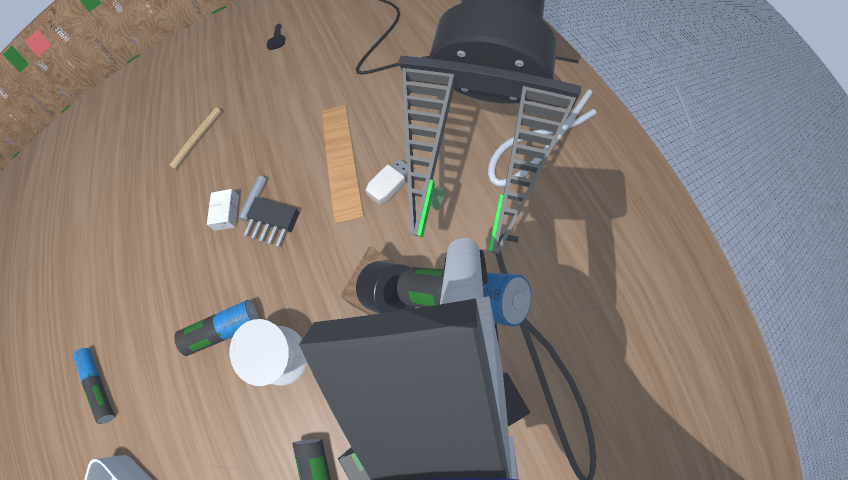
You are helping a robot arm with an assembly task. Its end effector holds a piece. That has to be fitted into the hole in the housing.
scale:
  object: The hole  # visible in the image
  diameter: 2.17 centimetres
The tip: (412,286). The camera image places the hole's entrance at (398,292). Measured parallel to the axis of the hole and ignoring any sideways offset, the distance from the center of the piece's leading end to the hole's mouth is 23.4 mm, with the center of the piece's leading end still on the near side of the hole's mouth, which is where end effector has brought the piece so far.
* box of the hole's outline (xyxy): [383, 274, 413, 309]
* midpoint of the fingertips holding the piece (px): (471,289)
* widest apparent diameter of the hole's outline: 36 px
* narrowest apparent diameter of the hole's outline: 30 px
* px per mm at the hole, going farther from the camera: 1.4
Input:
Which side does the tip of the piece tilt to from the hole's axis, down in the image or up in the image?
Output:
down
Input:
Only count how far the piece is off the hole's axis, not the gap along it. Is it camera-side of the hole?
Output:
Yes.
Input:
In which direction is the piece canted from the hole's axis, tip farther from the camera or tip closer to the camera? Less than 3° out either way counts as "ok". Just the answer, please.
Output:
ok
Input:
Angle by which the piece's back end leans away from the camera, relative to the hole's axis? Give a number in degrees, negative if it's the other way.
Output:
1
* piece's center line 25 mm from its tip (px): (443,290)
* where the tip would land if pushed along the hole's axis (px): (390,280)
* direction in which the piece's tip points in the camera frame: [-0.61, 0.02, 0.79]
